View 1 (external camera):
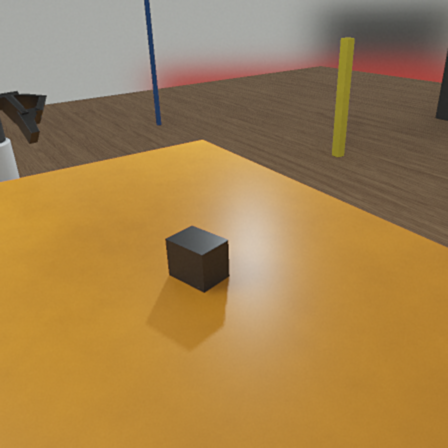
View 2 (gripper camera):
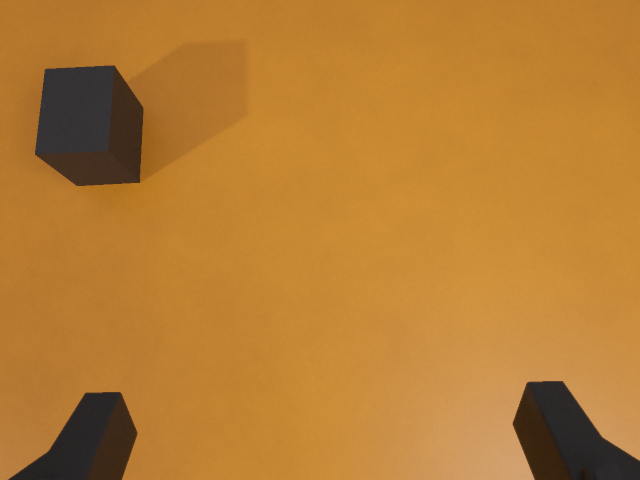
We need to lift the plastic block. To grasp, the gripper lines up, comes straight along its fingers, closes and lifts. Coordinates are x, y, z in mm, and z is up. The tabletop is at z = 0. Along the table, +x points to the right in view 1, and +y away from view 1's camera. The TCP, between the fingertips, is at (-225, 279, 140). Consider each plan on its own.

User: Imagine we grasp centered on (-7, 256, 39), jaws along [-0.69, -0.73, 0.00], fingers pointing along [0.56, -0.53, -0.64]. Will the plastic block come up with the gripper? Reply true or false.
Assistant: true

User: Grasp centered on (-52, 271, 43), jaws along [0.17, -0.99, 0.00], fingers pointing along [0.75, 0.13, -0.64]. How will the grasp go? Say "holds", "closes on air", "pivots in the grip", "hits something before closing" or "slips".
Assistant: slips

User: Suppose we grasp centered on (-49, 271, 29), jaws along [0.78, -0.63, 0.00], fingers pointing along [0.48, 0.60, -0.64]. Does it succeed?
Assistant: Yes

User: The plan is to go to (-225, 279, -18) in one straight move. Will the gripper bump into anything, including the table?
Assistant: Yes.

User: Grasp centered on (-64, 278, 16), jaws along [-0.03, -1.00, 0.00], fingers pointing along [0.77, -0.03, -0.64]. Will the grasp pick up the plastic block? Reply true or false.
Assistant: false

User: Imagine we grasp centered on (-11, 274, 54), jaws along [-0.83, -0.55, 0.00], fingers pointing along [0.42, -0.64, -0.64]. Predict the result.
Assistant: The fingers miss it, and close on air.

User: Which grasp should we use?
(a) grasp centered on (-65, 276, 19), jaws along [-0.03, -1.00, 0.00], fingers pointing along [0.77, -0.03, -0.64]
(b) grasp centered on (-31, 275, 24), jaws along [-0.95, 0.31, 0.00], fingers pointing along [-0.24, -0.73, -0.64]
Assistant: (b)

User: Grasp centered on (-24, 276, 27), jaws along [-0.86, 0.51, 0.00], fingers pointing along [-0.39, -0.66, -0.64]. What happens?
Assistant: It's held firmly, and lifts cleanly.
